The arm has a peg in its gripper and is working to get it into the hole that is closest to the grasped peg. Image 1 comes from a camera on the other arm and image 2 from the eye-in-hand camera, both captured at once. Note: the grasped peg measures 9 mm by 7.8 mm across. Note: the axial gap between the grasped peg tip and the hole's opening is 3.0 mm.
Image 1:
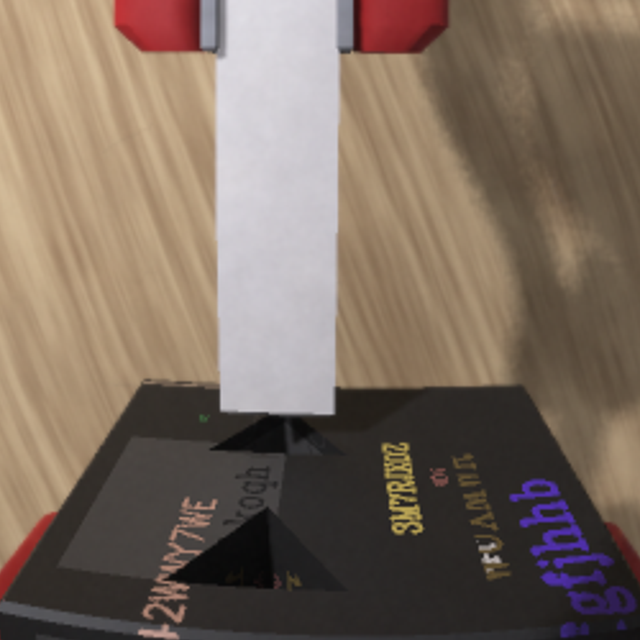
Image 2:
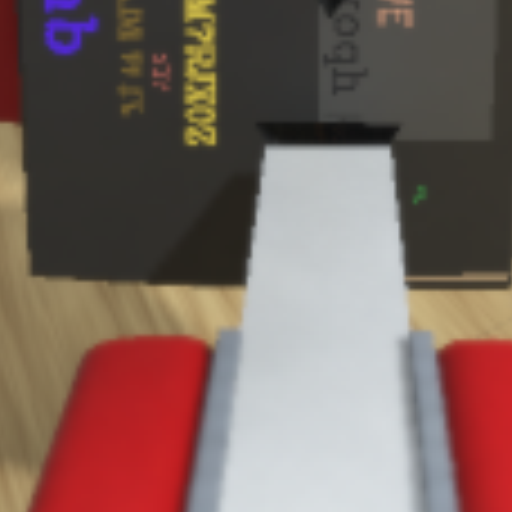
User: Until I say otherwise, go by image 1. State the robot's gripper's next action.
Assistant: It's lined up and straight, so guide it straight in.
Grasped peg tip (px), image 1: (279, 403)
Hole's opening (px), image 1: (279, 435)
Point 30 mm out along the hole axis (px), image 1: (280, 71)
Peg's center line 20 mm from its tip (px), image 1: (279, 162)
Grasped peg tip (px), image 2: (327, 177)
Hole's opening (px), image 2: (328, 162)
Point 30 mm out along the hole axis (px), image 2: (324, 369)
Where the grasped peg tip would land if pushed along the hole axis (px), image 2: (328, 162)
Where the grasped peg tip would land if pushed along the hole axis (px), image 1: (279, 435)
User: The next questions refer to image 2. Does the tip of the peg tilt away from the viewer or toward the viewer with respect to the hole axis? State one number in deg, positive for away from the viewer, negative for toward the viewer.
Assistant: 0
